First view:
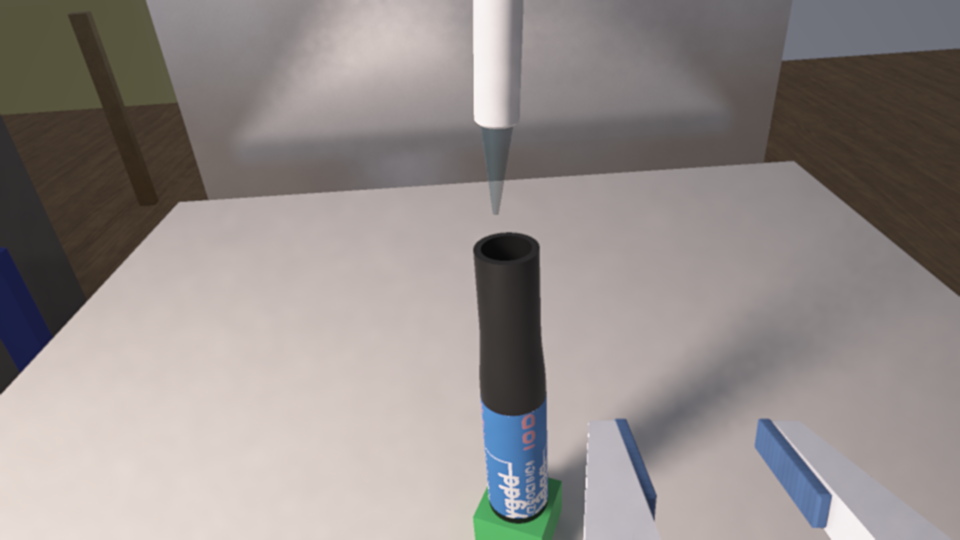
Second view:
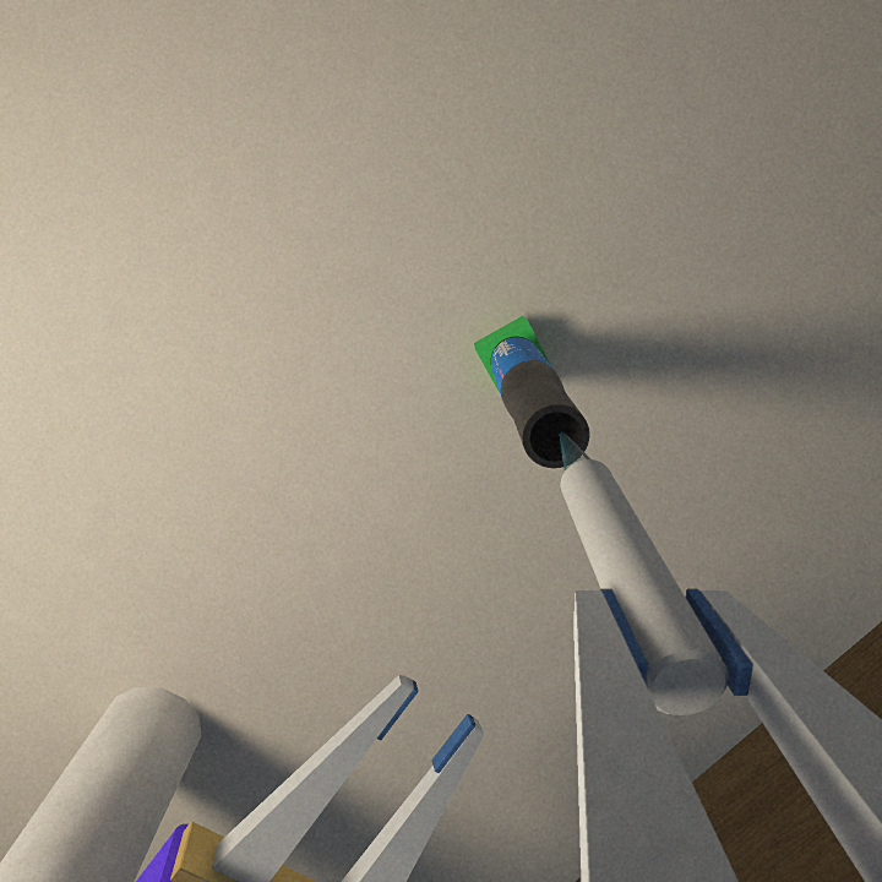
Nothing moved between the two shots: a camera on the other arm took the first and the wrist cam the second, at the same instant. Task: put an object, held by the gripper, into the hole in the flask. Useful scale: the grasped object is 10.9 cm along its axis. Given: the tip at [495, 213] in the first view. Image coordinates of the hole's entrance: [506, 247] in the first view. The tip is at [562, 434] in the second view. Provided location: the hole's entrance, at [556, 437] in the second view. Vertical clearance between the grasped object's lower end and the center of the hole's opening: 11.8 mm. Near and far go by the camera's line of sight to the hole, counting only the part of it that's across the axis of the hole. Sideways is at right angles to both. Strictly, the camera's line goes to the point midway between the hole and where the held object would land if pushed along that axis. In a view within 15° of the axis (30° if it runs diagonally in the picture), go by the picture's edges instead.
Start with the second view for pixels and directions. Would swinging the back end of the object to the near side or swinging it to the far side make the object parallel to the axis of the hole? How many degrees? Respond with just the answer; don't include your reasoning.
Near side, 4.3°

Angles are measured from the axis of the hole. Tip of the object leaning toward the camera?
Yes

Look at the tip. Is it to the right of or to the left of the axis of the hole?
Right

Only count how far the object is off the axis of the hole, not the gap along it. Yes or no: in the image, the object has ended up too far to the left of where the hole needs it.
No

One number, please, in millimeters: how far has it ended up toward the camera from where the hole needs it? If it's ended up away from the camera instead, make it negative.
+4 mm

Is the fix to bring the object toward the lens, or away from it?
Away from the lens, 4 mm.
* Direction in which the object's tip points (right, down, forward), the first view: [0.00, 0.83, 0.56]
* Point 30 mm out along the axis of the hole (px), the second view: [572, 468]
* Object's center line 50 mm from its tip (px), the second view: [600, 511]
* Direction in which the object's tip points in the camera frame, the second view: [-0.01, -0.40, 0.92]
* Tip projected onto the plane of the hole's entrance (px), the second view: [556, 424]
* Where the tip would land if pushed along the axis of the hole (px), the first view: [497, 243]
